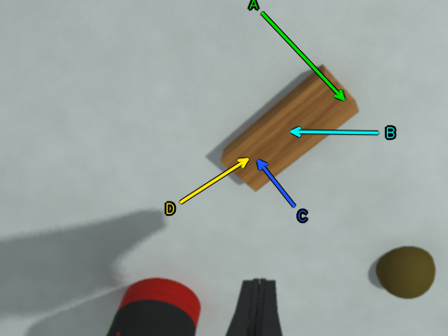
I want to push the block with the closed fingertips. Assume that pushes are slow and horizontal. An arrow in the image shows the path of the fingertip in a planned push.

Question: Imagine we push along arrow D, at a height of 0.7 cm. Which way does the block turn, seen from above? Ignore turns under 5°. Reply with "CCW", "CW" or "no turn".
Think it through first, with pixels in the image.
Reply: The push goes from (181, 202) to (247, 159).
In the image, it goes mostly right.
The center of mass is at (287, 131).
The push's line passes through the center of mass.
Pushing right, through the center of mass, slides it with almost no turn.
Answer: no turn
